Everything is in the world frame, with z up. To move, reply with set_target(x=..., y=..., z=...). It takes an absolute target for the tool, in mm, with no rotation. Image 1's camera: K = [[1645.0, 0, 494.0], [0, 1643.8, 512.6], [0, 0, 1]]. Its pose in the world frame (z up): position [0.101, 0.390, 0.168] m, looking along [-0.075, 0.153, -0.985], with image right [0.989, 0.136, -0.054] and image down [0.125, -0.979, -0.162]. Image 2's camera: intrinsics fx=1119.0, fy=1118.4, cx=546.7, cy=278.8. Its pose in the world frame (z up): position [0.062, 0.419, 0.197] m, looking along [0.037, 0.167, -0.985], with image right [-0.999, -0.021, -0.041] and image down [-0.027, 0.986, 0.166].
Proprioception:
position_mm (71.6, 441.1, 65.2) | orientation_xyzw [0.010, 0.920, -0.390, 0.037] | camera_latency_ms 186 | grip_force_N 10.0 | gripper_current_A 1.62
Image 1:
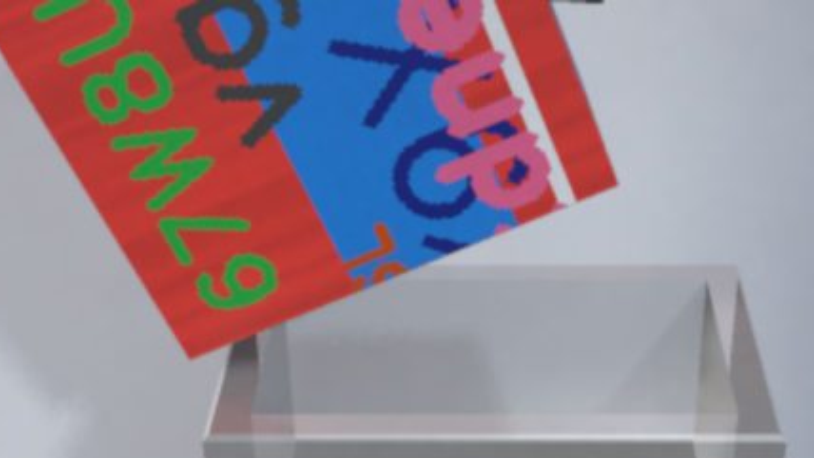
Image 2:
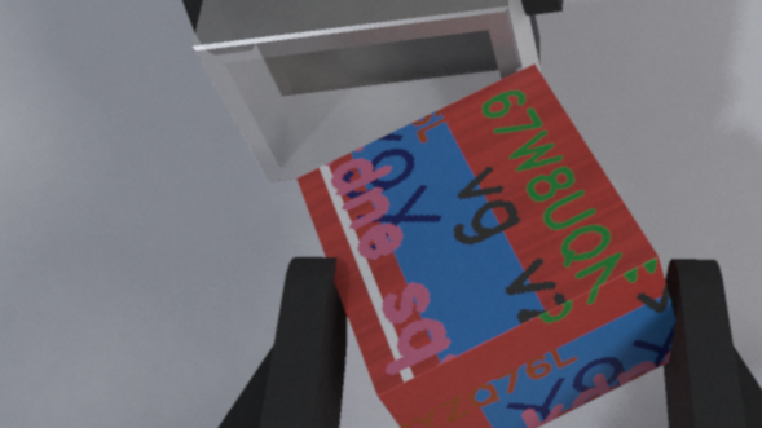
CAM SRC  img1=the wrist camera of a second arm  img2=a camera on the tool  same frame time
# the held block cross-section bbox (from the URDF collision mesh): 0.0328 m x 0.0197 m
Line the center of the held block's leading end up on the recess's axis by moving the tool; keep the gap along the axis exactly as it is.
set_target(x=79.8, y=438.1, z=69.0)

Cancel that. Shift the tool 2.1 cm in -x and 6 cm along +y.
set_target(x=50.6, y=501.1, z=65.2)
